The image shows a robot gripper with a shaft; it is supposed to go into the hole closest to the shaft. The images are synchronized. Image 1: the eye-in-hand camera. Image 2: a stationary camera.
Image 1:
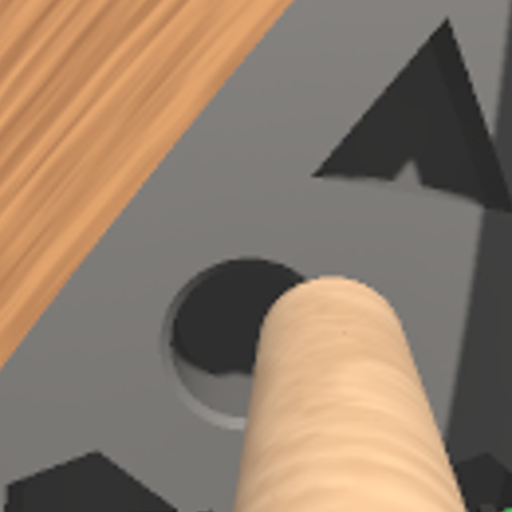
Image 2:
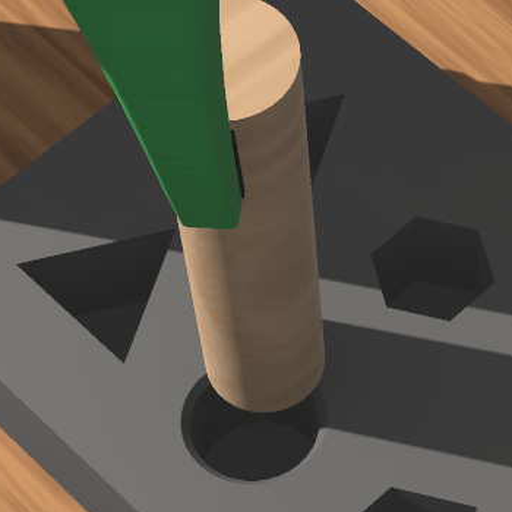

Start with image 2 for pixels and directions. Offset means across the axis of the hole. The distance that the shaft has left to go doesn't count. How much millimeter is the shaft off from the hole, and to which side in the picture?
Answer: 4.3 mm to the right
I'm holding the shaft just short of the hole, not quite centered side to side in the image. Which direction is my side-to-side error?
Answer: Rightward.
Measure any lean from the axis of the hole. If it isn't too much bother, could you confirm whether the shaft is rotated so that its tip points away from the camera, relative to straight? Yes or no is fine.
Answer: Yes
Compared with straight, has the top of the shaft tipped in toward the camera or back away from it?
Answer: It has tipped 4 degrees in toward the camera.
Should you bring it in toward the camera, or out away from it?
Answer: In toward the camera
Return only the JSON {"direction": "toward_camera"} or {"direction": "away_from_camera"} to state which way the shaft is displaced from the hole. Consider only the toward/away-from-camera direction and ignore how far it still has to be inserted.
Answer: {"direction": "away_from_camera"}
